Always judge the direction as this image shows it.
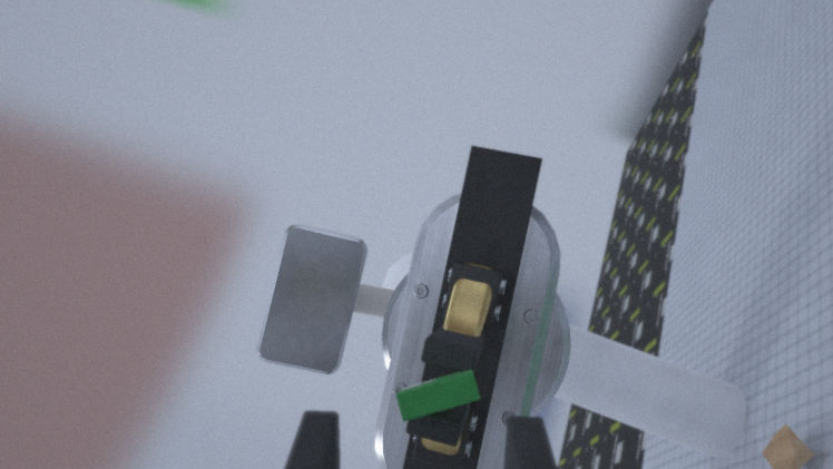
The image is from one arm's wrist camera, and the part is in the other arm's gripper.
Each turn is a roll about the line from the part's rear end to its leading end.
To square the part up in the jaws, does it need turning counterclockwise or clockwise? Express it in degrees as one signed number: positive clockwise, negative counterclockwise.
29

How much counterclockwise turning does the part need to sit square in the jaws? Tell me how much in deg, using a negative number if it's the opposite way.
-29
